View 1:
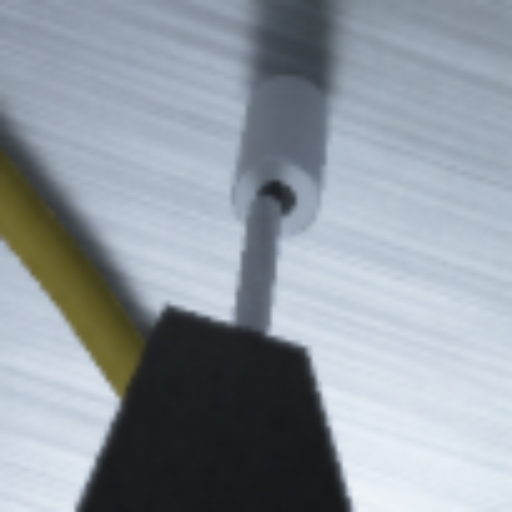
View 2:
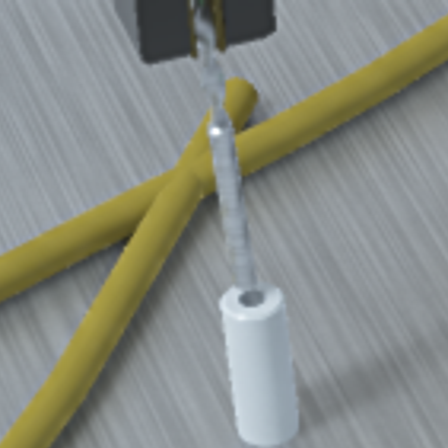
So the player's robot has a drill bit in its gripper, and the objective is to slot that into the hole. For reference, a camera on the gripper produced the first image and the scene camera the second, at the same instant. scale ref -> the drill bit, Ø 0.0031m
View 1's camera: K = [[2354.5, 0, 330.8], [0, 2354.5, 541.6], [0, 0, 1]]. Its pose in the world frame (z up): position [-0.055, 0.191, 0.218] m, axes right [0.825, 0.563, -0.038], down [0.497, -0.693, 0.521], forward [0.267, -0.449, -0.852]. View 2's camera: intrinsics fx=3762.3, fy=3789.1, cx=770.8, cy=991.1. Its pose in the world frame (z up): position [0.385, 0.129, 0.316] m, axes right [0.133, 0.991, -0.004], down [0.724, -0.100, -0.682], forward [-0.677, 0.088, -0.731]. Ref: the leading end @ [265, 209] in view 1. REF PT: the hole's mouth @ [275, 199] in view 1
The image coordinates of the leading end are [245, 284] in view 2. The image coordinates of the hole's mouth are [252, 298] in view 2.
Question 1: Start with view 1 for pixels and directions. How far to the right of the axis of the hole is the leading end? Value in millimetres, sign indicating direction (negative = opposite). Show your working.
Leading end at [265, 209], hole at [275, 199]
Gap along the axis ≈ 1.9 mm
Pushed straight in, it lands at [266, 201]
Its miss has a component of 8.7 px left
Scale that way ≈ 11.08 px/mm
Offset = 8.7 / 11.08 = 0.8 mm
Answer: -0.8
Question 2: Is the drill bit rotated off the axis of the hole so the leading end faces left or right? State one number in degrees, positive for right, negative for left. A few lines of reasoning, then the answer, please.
Leading end at [265, 209]
20 mm back along its center line: [252, 315]
If it were straight, that would be at [250, 307]
The difference has a component of 3.3 px right
At about 12.13 px/mm, that's 3.3 / 12.13 = 0.3 mm
Its tail end leans asin(0.3 / 20) = 1° that way, so its leading end points left
Answer: -1
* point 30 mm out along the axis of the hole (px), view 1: [253, 349]
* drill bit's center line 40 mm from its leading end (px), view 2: [202, 18]
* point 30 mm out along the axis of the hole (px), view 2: [226, 98]
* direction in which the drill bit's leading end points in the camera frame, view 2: [0.03, 0.66, 0.75]
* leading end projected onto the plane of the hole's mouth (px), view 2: [247, 296]
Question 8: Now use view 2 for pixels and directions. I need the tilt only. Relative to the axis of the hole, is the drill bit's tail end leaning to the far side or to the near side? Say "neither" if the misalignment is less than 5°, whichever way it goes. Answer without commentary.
neither
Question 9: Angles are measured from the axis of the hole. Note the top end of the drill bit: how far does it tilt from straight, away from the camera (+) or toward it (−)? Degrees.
-2°
